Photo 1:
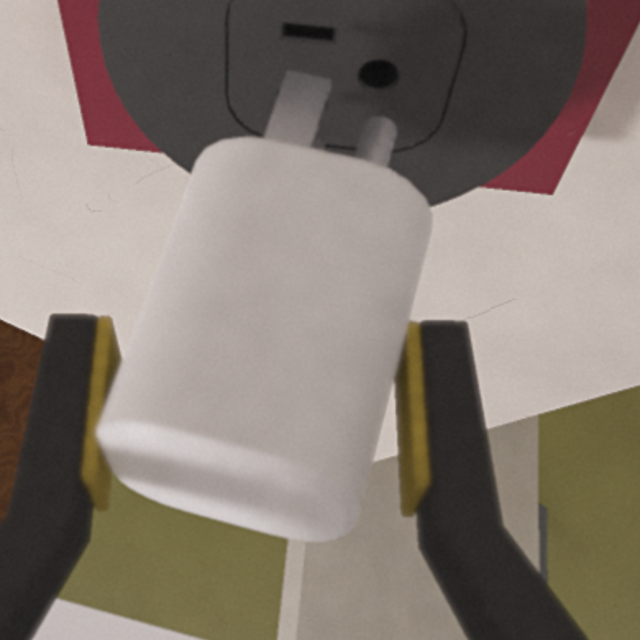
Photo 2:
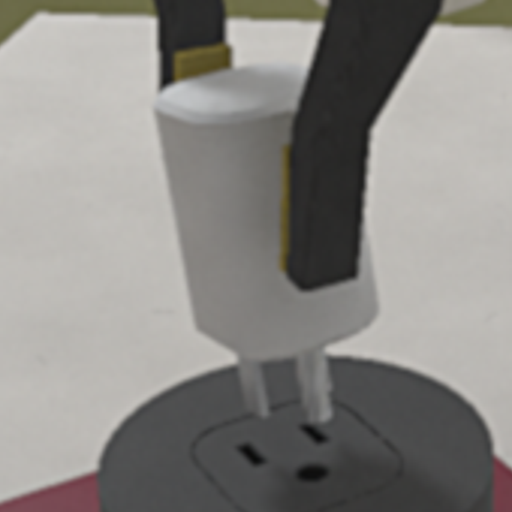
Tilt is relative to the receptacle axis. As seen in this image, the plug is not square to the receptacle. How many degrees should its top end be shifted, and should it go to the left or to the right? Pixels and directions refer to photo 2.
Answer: 6 degrees, to the right
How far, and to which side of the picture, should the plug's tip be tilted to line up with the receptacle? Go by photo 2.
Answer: 6° to the left
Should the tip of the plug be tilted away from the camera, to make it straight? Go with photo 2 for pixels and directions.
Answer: Yes
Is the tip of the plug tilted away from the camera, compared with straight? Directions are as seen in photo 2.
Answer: No
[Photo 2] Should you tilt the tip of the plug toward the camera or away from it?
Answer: away
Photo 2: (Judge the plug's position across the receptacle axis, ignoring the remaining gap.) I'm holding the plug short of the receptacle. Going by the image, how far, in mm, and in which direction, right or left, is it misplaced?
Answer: 1.5 mm, right
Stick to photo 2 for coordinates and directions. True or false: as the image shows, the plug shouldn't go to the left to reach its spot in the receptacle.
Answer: False
